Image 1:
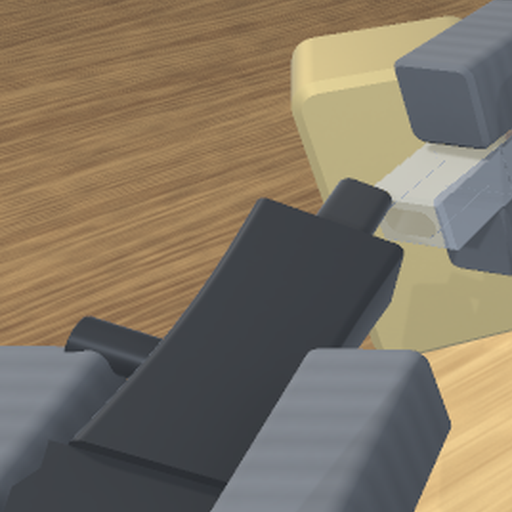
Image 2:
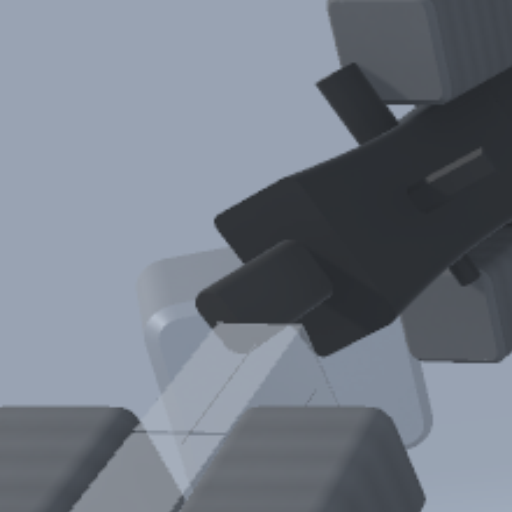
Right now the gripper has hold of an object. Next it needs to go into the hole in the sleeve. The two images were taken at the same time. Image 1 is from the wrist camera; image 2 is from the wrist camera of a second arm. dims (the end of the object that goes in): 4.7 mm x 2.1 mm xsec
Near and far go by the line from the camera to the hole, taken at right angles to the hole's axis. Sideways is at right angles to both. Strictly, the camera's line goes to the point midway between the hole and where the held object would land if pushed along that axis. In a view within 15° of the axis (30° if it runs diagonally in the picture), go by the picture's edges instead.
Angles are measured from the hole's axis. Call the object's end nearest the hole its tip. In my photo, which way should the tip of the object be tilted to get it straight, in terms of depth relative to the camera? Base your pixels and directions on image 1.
Toward the camera
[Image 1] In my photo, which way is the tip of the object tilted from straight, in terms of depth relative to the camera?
Away from the camera
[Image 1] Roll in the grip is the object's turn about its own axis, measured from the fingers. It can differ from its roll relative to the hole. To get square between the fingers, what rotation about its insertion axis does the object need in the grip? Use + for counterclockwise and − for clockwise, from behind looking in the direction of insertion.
26°
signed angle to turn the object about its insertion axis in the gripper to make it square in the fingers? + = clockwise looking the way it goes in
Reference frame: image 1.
-26°
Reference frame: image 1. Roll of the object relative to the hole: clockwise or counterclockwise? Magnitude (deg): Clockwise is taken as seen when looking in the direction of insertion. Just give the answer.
clockwise, 29 deg
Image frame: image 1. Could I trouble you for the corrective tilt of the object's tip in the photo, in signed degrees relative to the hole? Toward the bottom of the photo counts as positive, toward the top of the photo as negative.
+12°
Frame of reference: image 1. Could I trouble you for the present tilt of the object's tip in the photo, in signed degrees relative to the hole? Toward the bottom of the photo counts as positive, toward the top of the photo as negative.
-12°
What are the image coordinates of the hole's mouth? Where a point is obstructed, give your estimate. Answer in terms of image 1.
x=410, y=223
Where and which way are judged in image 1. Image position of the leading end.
x=366, y=192
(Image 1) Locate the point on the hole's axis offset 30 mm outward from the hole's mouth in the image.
x=149, y=453
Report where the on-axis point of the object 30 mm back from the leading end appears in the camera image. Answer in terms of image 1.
x=198, y=447
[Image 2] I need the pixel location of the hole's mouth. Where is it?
x=286, y=367
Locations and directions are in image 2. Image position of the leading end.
x=224, y=323
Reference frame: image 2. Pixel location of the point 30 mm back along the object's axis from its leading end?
x=458, y=169
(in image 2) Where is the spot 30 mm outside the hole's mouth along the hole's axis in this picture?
x=463, y=114
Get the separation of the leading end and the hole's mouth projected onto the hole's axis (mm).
1.2 mm
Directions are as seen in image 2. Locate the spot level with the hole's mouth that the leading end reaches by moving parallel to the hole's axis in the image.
x=214, y=335
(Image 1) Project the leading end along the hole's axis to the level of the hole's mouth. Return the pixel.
x=374, y=185
